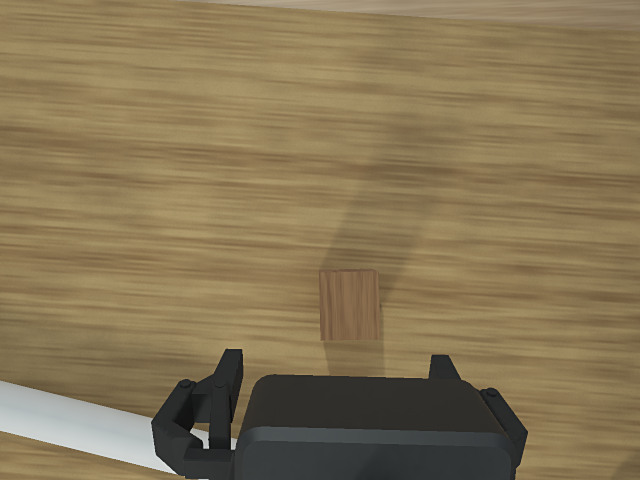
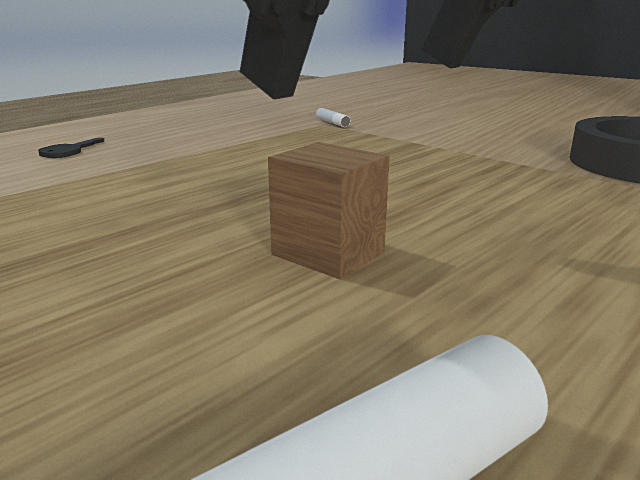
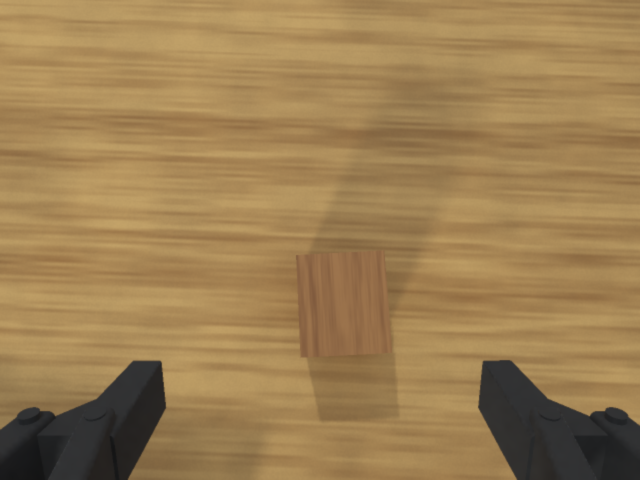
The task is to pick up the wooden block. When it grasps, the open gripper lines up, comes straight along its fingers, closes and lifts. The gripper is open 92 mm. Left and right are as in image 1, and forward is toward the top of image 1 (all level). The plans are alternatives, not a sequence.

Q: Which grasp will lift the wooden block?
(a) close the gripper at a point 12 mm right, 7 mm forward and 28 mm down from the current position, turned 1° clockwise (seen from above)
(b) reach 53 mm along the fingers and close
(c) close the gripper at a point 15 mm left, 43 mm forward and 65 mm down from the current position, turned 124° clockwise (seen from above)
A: (b)

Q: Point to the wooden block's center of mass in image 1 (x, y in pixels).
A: [347, 301]

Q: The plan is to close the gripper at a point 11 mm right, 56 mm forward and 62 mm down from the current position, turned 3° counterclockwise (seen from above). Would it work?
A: Yes.

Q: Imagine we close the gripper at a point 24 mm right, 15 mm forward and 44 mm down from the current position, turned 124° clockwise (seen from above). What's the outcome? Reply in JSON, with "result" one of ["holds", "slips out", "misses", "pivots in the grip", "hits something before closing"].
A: {"result": "slips out"}

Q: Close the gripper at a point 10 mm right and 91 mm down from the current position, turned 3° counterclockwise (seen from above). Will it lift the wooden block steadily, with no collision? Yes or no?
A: No

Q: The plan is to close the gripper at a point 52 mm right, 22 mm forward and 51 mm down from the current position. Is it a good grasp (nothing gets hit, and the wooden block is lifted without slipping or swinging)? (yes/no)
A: no

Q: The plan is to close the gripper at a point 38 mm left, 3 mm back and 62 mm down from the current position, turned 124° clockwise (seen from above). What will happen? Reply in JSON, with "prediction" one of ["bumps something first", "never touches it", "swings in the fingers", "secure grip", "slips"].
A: {"prediction": "bumps something first"}

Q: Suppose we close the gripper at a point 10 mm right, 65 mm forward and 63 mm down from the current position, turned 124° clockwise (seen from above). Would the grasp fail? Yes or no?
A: Yes
